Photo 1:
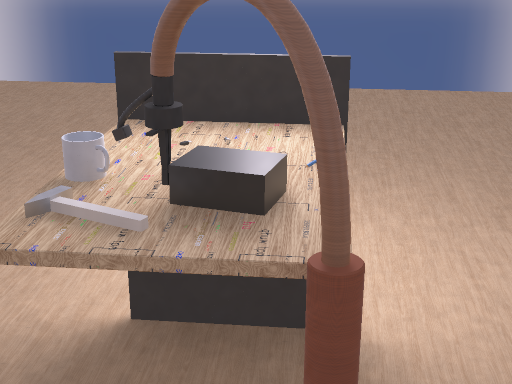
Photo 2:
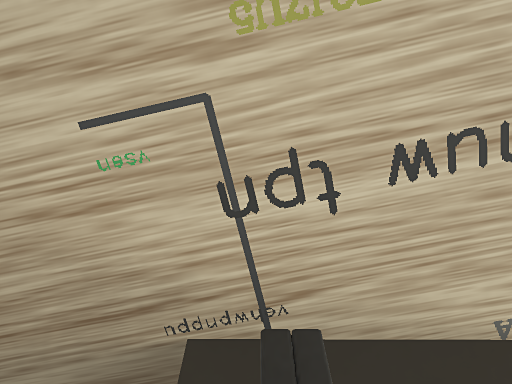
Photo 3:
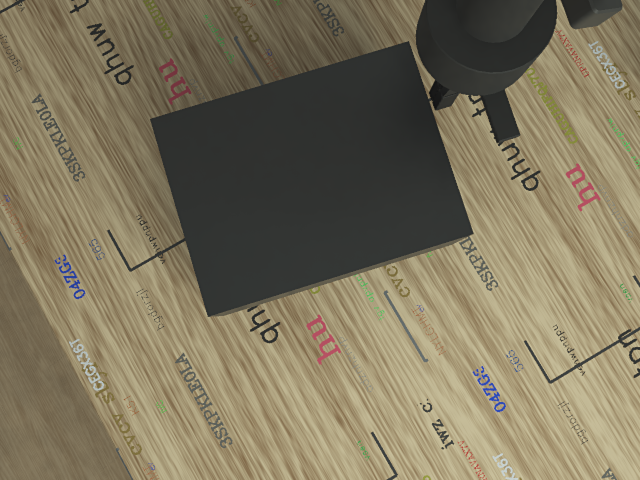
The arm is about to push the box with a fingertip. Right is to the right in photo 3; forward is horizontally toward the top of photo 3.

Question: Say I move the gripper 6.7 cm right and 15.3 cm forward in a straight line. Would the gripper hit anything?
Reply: No
